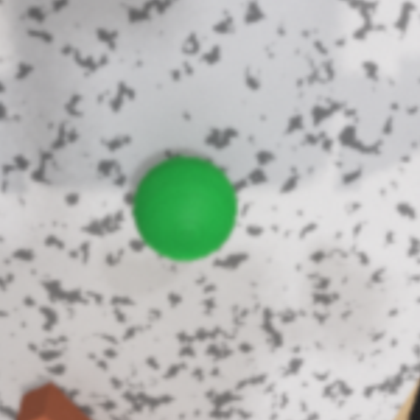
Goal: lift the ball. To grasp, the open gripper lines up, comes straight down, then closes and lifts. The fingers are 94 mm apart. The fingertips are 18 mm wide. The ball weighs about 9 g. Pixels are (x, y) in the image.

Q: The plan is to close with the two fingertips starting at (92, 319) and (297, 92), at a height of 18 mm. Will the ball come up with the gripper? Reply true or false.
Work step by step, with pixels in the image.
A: Way in: clear.
The fingers overlap it by 13 mm from their tips.
Width at the pads: 29 mm
Once gripped, the pads press on it about 10° from head-on.
Weight: about 9 g
Center of mass: (185, 208), 1 mm horizontally from the middle of where it's gripped
The pads can hold that.
Answer: true
